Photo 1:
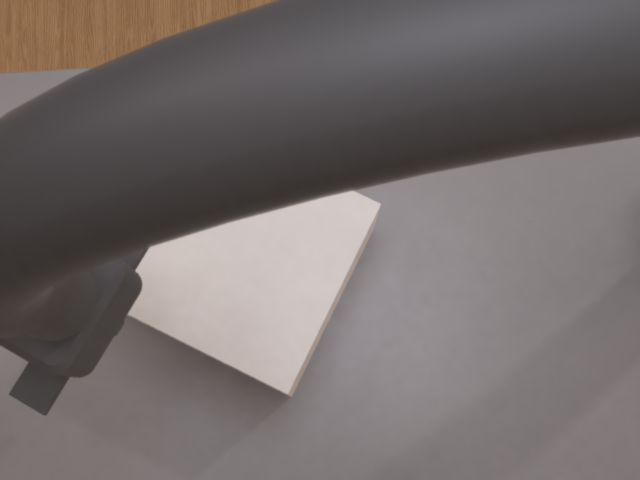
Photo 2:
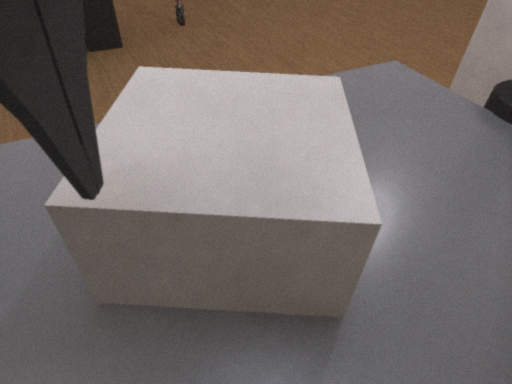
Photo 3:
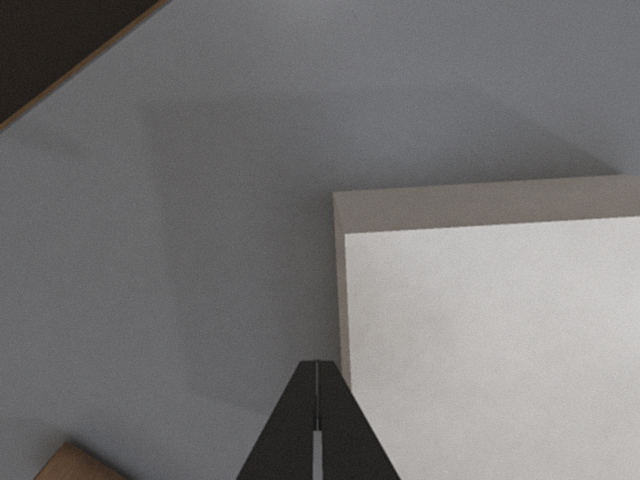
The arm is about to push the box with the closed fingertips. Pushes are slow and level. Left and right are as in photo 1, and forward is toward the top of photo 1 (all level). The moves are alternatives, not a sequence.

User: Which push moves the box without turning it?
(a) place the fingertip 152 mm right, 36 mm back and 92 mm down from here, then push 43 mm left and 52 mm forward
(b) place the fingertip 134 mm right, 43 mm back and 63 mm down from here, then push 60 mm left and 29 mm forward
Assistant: (a)
